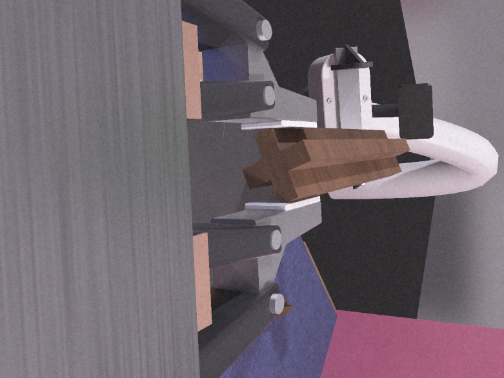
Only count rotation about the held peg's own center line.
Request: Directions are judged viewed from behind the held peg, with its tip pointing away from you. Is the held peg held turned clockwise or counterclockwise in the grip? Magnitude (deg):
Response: Counterclockwise, 21 degrees
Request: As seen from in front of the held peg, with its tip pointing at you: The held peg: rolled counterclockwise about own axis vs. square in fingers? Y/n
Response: No
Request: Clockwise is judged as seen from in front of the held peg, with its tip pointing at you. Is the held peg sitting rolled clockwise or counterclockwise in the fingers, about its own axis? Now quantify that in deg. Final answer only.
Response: Clockwise, 21 degrees
